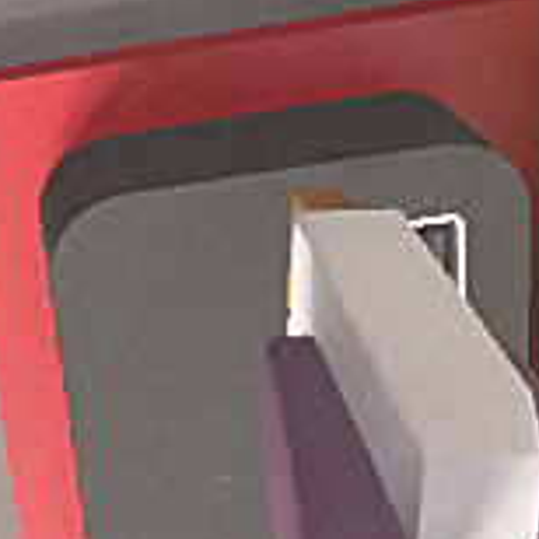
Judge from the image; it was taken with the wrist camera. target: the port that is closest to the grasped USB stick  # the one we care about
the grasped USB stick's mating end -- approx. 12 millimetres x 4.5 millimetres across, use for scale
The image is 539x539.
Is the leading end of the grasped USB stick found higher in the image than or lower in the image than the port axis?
Higher

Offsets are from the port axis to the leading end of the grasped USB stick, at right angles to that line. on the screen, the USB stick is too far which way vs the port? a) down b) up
b

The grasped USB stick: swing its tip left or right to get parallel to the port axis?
Left

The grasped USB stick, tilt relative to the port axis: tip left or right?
Right

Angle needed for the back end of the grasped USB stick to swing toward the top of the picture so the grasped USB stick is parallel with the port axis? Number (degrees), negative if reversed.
-0.6

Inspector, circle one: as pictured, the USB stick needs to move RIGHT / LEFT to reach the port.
Right

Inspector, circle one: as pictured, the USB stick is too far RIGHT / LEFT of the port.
Left

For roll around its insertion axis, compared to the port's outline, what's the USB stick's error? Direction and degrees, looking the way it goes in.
Clockwise 6.4°

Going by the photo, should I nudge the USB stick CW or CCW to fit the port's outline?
Nudge it 6.4° CCW.

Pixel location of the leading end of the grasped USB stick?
(314, 246)

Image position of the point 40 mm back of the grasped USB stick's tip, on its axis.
(431, 466)

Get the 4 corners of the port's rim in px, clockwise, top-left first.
(405, 227), (457, 219), (458, 331), (408, 338)

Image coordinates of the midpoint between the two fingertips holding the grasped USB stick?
(370, 371)

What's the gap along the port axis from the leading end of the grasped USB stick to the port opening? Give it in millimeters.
9.3 mm

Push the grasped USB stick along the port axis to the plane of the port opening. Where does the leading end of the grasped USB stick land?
(291, 210)

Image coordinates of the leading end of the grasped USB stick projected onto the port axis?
(462, 319)

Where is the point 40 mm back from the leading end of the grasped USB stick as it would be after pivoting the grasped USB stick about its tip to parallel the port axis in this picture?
(456, 471)
